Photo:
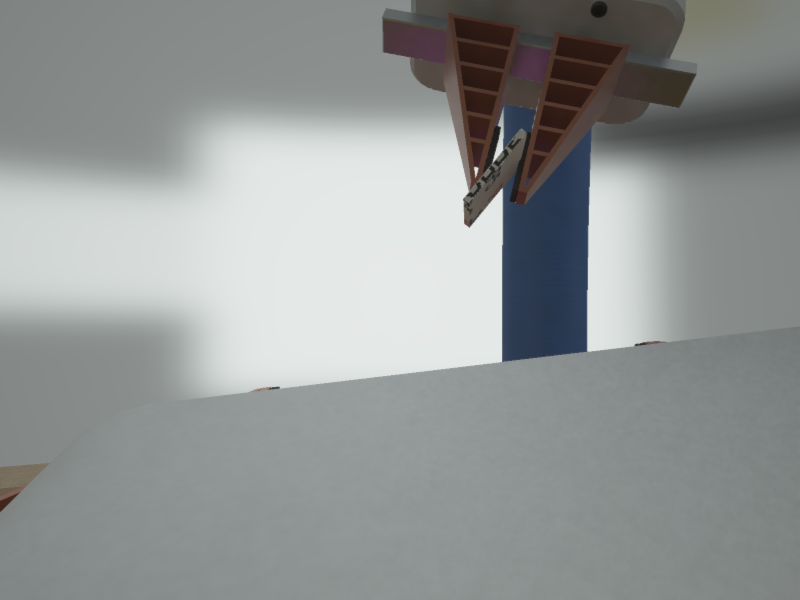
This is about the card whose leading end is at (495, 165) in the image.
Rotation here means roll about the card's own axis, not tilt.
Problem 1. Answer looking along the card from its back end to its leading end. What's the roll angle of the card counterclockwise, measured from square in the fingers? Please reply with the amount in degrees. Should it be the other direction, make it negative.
26
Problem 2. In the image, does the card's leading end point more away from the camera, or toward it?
Toward
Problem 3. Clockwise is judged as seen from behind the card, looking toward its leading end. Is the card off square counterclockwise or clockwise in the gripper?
Counterclockwise
